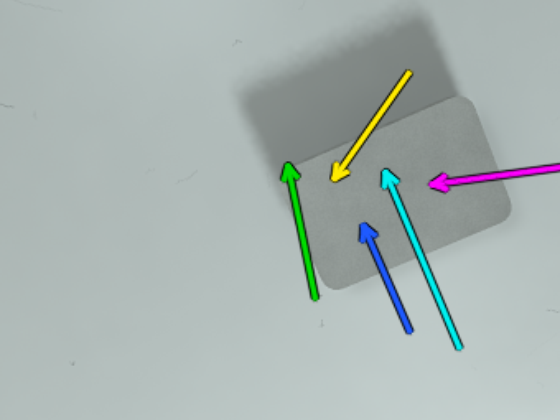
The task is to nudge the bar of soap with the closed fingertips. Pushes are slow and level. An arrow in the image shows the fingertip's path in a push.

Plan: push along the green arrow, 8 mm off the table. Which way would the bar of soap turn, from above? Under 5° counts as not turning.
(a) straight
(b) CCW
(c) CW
c
